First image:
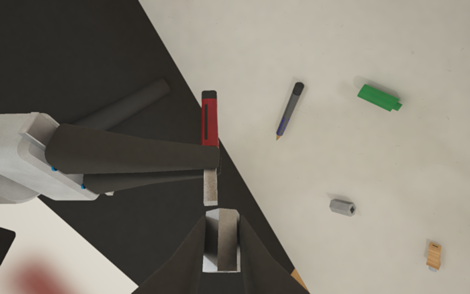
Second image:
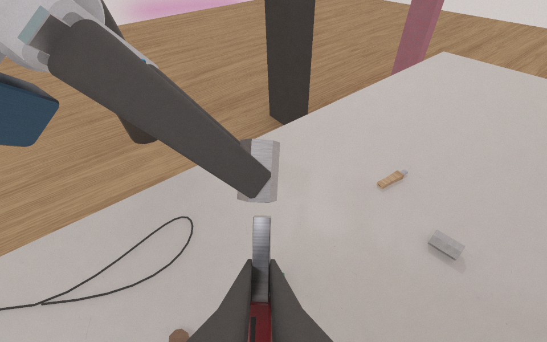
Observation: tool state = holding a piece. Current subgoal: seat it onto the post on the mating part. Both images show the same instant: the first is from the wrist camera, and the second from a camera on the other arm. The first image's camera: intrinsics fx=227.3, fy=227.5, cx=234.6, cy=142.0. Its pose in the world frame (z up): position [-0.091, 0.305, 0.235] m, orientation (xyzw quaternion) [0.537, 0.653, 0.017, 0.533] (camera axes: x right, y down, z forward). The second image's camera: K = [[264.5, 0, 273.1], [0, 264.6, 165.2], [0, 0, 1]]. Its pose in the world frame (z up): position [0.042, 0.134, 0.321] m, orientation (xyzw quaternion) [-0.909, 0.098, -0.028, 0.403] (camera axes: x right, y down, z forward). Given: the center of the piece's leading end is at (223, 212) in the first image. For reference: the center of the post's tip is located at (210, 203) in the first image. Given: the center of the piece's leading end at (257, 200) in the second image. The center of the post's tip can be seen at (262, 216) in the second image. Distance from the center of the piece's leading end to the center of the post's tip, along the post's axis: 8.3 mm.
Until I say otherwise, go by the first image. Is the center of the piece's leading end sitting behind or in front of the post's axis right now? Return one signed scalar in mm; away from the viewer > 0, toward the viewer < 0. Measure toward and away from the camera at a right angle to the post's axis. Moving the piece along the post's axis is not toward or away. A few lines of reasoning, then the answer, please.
The first image: leading end at (223, 212), post at (210, 203)
The second image: leading end at (257, 200), post at (262, 216)
Let g be the gap along the axis, d the offset away from the first image's camera, and s the offset to the right in the first image
s ≈ 8.3 mm
In the first image it looks 6.4 mm out along the axis: 0.95 g + 0.32 d - 0.01 s = 6.4
In the second image it looks -3.4 mm across the axis (right is positive): 0.99 d + 0.11 s = -3.4
Solving: g = 8.3 mm, d = -4.4 mm
=> -4.4
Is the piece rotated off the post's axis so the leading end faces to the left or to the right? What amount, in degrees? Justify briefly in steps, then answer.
Leading end at (223, 212)
30 mm back along its center line: (222, 263)
If it were straight, that would be at (225, 262)
The difference has a component of 3.1 px to the left
At about 1.66 px/mm, that's 3.1 / 1.66 = 1.9 mm
Its rear end leans asin(1.9 / 30) = 4° that way, so its leading end points to the right
=> right, 4°
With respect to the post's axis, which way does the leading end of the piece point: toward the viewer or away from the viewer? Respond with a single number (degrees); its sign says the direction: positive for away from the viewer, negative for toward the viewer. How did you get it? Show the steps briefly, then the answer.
If it were straight, the piece would be seen about 74° from end-on
It's seen about 76° from end-on
Its rear end leans 76 - 74 = 2° away from the viewer, so its leading end points toward the viewer
=> -2
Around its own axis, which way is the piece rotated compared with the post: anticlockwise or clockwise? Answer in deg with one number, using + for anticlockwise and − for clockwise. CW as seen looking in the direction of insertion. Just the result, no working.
12
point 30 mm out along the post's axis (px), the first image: (211, 249)
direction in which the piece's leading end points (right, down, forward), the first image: [-0.01, -0.86, 0.52]
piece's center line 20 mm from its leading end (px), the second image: (259, 166)
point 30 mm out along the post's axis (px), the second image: (263, 162)
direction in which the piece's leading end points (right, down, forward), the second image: [-0.06, 1.00, -0.01]
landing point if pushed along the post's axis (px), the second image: (256, 214)
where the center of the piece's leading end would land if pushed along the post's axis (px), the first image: (222, 200)
